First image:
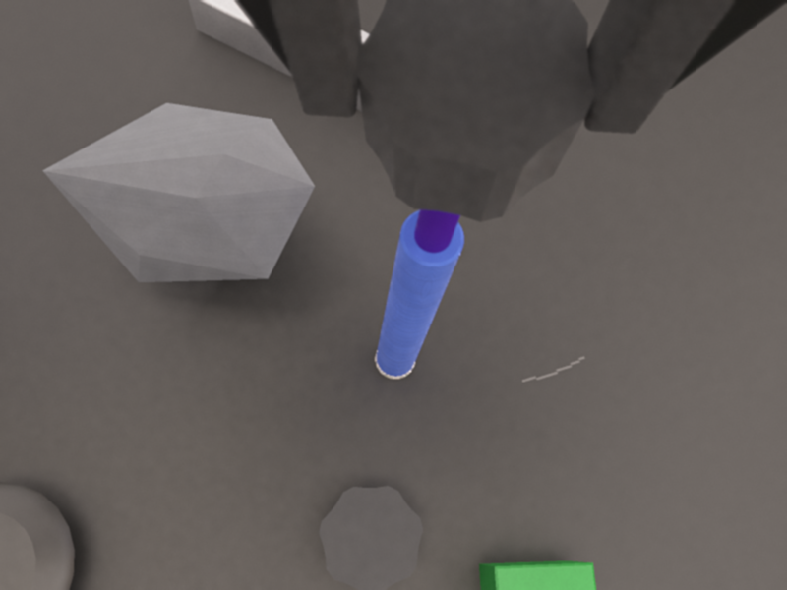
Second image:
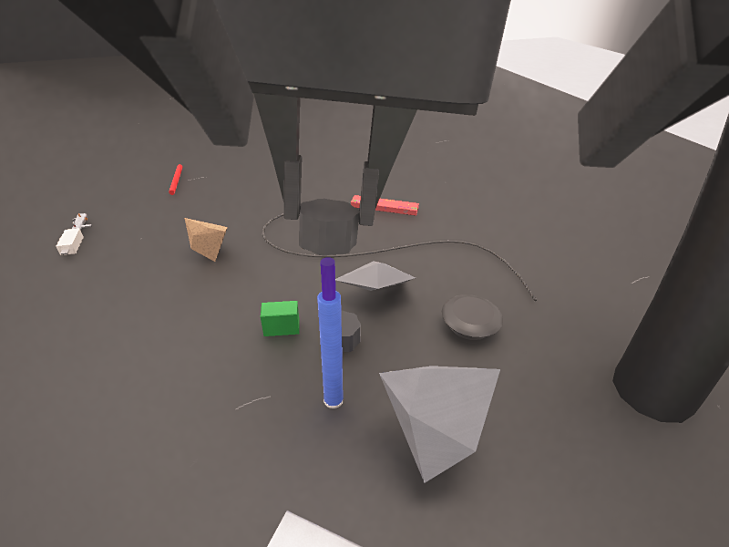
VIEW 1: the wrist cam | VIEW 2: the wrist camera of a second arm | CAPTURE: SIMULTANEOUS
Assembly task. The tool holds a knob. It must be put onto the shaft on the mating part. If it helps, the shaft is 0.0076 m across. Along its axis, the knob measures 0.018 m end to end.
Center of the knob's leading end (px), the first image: [464, 129]
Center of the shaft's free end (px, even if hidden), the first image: [452, 172]
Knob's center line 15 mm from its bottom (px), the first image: [474, 73]
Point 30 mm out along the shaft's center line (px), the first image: [491, 44]
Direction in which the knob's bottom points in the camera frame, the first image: [0.01, 0.22, 0.98]
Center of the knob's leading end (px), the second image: [326, 242]
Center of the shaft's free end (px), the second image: [327, 261]
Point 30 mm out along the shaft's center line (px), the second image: [325, 211]
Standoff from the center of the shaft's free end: 12.1 mm
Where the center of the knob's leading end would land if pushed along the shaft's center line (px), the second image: [327, 261]
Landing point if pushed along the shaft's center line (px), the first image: [451, 172]
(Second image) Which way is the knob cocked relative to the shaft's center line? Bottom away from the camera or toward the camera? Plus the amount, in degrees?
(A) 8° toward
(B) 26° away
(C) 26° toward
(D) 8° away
A
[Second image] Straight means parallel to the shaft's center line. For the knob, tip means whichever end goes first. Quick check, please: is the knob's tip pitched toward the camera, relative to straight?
Yes
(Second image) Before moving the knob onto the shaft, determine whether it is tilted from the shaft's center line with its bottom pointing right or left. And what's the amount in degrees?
Left, 6°
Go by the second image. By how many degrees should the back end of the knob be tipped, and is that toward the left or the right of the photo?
6°, toward the left.
